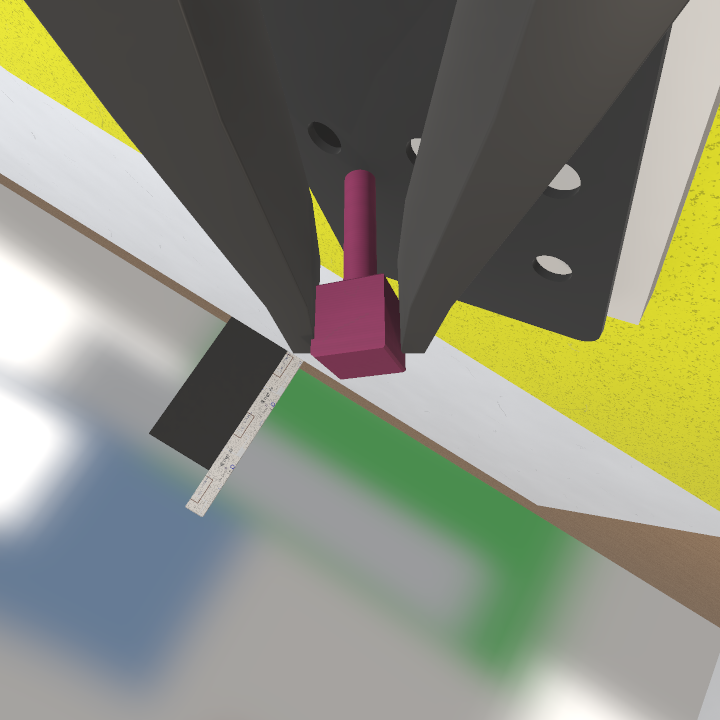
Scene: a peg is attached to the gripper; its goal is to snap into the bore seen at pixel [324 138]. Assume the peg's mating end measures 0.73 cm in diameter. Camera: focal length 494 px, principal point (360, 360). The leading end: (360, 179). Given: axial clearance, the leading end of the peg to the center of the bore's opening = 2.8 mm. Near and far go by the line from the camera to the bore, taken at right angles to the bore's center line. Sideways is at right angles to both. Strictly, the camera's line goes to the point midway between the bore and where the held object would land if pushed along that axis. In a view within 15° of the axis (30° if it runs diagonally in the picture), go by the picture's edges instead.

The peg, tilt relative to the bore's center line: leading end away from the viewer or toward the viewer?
away

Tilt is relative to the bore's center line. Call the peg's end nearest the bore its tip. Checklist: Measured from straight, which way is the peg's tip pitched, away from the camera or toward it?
The tip is pitched 18° away from the camera.

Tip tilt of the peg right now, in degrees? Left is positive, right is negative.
+25°

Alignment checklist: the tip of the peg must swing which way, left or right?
right
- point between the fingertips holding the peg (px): (358, 304)
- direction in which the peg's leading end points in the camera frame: [0.00, -0.93, 0.37]
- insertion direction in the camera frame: [0.51, -0.83, 0.25]
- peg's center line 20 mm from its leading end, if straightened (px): (314, 245)
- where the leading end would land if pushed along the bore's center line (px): (366, 170)
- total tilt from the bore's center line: 31°
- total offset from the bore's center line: 12 mm
